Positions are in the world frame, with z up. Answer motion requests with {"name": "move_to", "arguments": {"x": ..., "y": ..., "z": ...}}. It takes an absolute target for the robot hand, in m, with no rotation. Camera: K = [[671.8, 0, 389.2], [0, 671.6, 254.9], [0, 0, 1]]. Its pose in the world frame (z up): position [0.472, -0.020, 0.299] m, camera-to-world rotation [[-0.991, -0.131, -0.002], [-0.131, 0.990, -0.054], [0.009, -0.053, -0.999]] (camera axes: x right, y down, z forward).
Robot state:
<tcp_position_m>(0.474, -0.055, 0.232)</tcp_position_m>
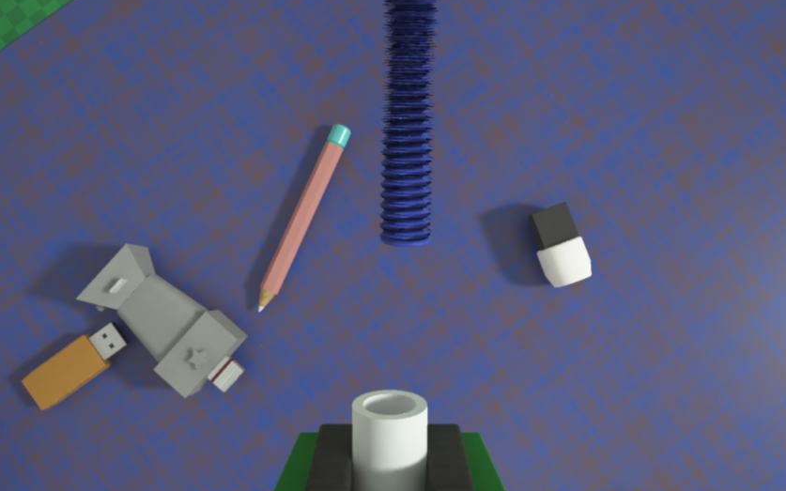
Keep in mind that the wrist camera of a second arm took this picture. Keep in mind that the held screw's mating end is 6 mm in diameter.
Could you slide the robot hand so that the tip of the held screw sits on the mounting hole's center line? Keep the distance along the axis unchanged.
{"name": "move_to", "arguments": {"x": 0.476, "y": -0.057, "z": 0.224}}

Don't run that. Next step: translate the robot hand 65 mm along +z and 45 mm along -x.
{"name": "move_to", "arguments": {"x": 0.429, "y": -0.055, "z": 0.297}}
